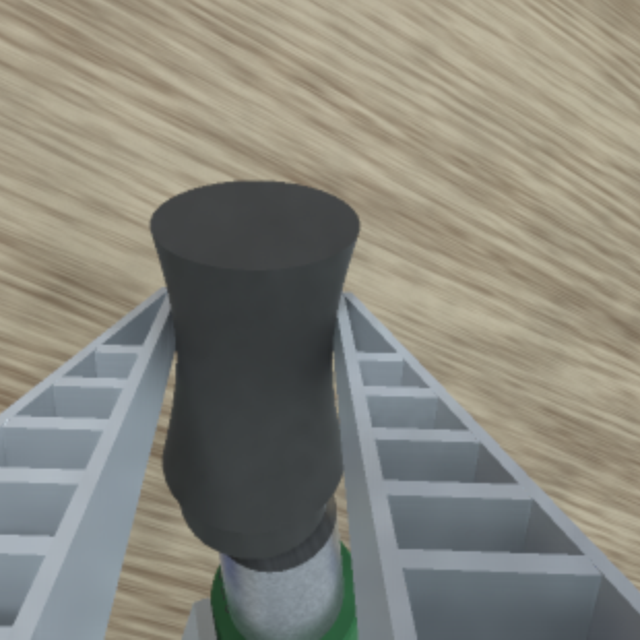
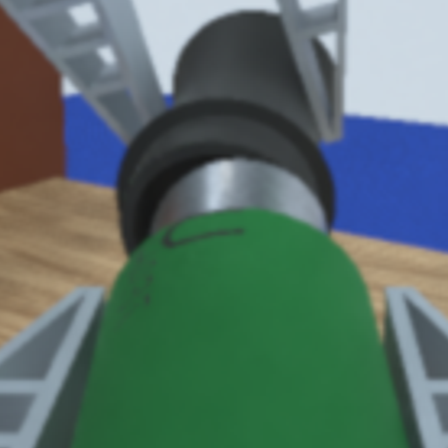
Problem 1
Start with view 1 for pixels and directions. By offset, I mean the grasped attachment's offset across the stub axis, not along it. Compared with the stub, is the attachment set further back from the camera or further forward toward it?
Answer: Further back
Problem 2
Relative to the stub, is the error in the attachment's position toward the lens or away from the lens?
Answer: Away from the lens
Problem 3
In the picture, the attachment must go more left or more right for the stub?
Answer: More right
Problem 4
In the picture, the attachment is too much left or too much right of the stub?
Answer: Too much left
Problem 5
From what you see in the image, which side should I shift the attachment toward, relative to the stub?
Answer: The right
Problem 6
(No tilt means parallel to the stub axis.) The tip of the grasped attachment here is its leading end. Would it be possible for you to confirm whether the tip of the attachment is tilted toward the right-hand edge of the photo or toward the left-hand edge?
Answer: It is tilted toward the left-hand edge.
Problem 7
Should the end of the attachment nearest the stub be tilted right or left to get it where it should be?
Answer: right
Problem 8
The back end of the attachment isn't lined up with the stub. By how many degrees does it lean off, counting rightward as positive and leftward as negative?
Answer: +7°
